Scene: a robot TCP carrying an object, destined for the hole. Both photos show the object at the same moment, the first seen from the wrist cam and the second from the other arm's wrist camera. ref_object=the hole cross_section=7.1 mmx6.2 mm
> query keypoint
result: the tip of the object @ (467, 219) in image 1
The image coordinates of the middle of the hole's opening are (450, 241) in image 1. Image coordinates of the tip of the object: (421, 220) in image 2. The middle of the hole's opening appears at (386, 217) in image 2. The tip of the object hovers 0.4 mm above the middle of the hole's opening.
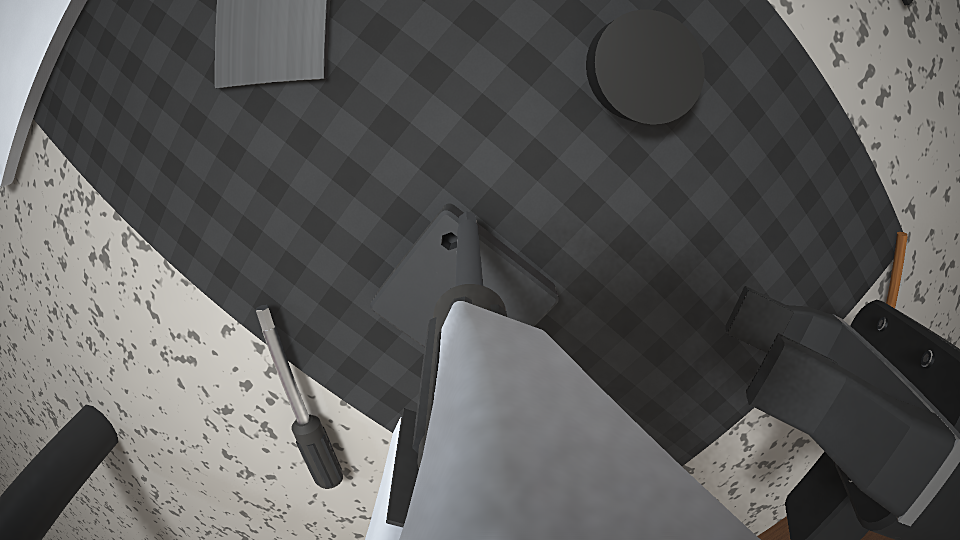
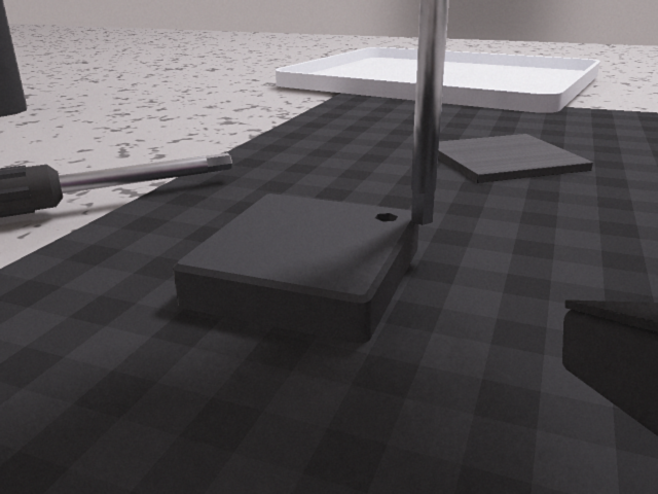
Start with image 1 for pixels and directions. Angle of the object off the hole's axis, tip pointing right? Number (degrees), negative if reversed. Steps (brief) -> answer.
Tip at (467, 219)
50 mm back along its center line: (469, 282)
If it were straight, that would be at (454, 274)
The difference has a component of 16.3 px right
At about 4.06 px/mm, that's 16.3 / 4.06 = 4.0 mm
Its tail end leans asin(4.0 / 50) = 5° that way, so its tip points left
Answer: -5

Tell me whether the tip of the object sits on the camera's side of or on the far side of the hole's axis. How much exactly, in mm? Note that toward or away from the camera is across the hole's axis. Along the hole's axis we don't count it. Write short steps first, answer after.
Image 1: tip at (467, 219), hole at (450, 241)
Image 2: tip at (421, 220), hole at (386, 217)
Let g be the gap along the axis, d the offset away from image 1's camera, and s the offset to the right in image 1
s ≈ 4.0 mm
In image 1 it looks -9.1 mm out along the axis: 0.33 g + 0.94 d - 0.04 s = -9.1
In image 2 it looks -0.6 mm out along the axis: 0.92 g - 0.05 d - 0.38 s = -0.6
Solving: g = 0.5 mm, d = -9.7 mm
Answer: camera's side, 9.7 mm

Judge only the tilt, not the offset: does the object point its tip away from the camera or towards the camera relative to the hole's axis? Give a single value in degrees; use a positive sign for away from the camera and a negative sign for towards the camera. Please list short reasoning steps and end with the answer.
If it were straight, the object would be seen about 16° from end-on
It's seen about 18° from end-on
Its tail end leans 18 - 16 = 2° away from the camera, so its tip points towards the camera
Answer: -2

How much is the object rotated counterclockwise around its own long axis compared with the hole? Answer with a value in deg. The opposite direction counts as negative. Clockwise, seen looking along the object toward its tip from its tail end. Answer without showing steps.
15

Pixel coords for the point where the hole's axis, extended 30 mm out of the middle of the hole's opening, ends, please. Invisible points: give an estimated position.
(439, 273)

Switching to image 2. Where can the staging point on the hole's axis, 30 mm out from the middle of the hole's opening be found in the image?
(389, 114)

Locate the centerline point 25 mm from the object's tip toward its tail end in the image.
(426, 136)

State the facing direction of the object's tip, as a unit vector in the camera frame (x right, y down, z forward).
[0.03, 0.87, 0.50]

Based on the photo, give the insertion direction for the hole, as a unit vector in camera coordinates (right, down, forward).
[0.01, 0.90, 0.43]

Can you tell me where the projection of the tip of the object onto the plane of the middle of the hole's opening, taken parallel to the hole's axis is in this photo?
(421, 221)

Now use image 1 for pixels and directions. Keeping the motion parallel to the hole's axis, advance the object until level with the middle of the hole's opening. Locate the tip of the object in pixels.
(467, 219)
